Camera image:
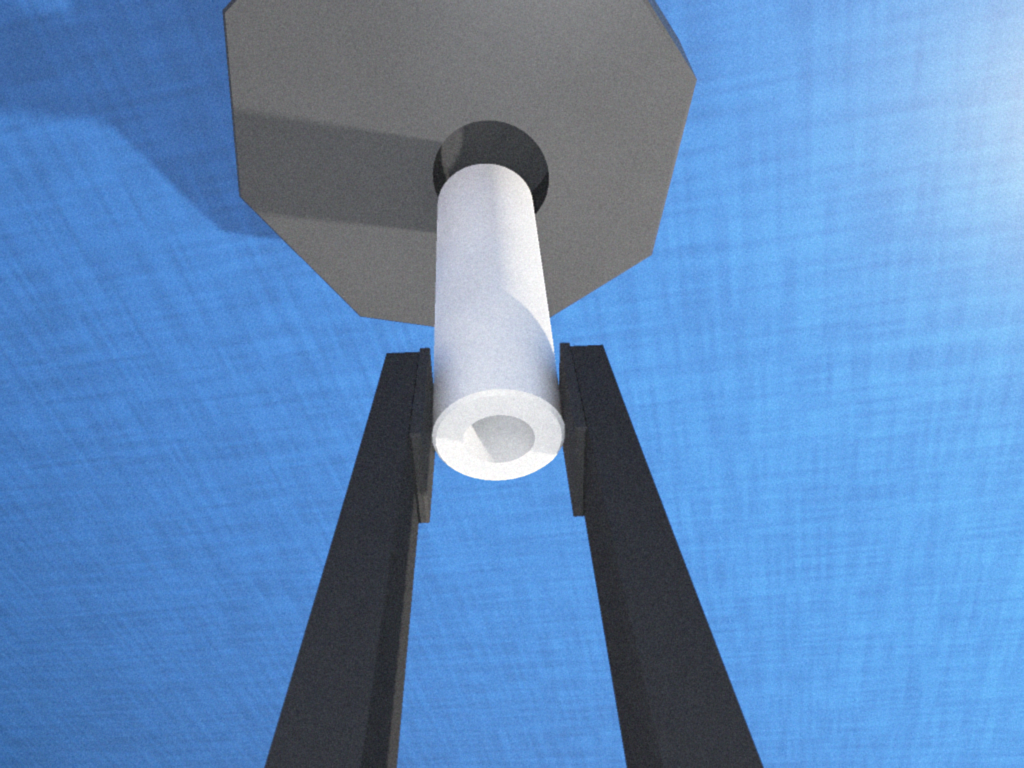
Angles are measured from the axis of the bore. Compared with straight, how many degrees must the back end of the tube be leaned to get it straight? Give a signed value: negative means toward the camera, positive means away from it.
-6°
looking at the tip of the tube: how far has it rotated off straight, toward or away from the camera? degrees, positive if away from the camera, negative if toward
-6°
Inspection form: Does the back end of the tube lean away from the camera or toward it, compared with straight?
The back end leans 6° away from the camera.
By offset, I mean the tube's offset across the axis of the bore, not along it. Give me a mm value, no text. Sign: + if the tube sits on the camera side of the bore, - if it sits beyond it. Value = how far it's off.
-5.1
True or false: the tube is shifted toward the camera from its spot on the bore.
False
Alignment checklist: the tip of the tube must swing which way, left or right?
right
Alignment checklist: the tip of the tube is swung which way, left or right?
left
